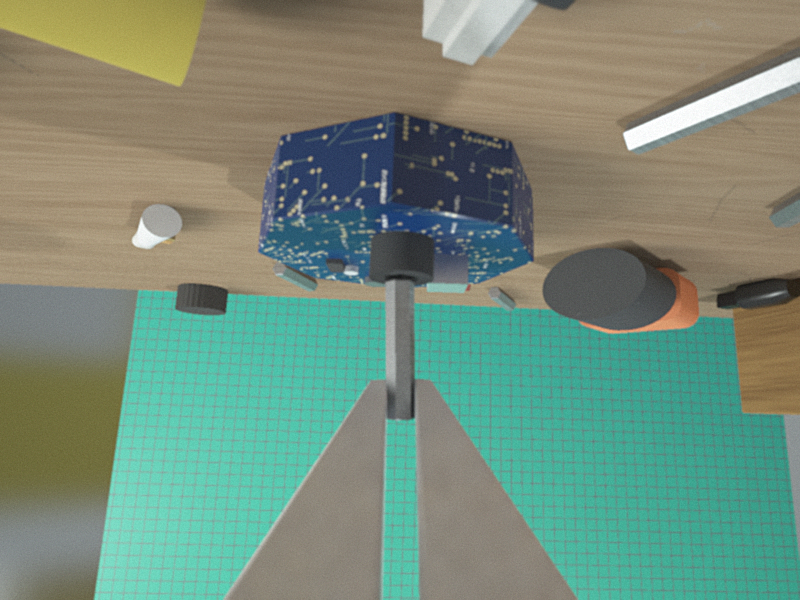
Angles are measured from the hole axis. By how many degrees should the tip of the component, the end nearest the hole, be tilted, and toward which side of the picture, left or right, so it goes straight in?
3° to the right
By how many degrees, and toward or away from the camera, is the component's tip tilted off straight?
4 degrees, toward the camera.
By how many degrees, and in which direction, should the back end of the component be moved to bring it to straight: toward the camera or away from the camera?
4°, toward the camera
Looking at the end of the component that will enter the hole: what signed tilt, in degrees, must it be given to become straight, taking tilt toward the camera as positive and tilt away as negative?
-4°
